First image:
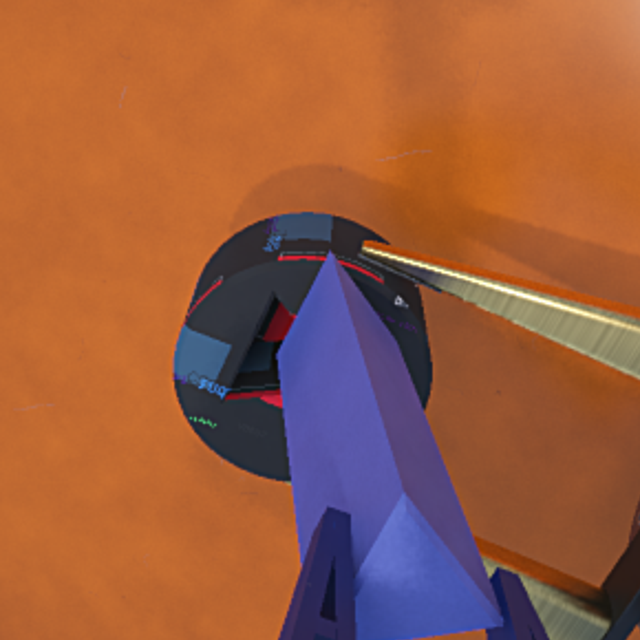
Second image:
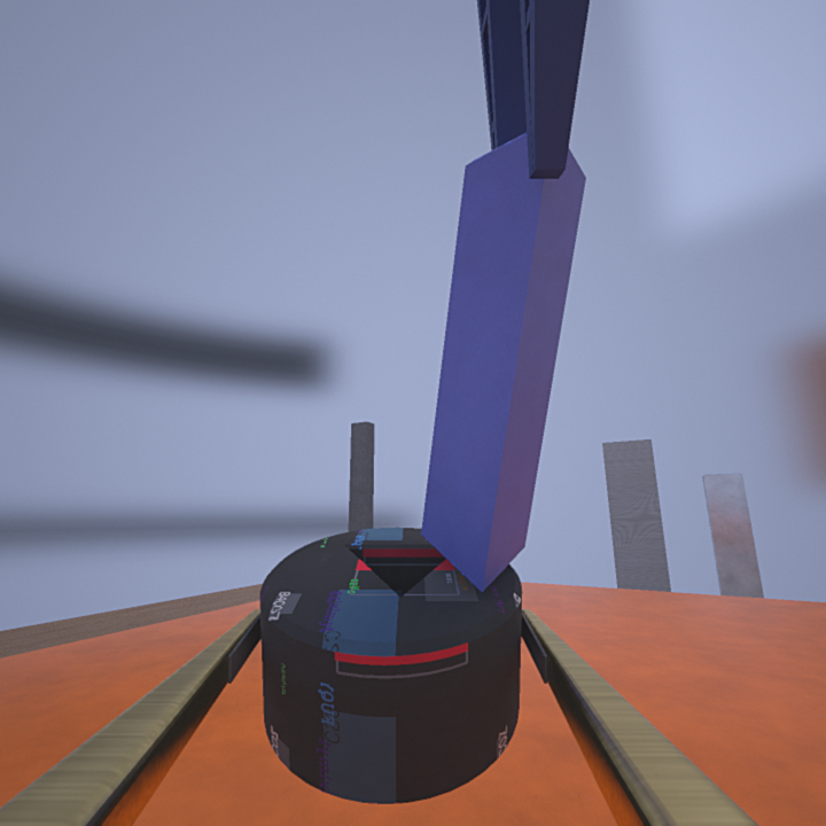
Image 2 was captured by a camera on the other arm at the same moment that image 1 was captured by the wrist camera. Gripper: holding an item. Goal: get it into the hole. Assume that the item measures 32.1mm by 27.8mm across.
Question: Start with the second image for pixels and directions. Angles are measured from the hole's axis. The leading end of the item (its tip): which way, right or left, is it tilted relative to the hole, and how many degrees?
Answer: Left, 7°
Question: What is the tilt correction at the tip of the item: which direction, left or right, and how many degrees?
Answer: Right, 7°
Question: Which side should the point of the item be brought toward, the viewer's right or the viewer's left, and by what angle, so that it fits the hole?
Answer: The viewer's right, 7°
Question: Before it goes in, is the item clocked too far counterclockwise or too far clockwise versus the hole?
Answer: clockwise
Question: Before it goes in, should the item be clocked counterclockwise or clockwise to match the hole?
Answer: counterclockwise
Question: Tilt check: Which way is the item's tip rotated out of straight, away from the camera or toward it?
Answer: The tip is rotated 5° away from the camera.
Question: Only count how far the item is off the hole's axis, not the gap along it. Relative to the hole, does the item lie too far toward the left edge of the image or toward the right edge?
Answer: It lies too far toward the right edge.
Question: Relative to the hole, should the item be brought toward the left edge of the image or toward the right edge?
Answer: It should be brought toward the left edge.
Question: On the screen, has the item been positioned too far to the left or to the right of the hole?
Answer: It has been positioned too far to the right.
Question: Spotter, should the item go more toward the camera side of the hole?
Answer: No
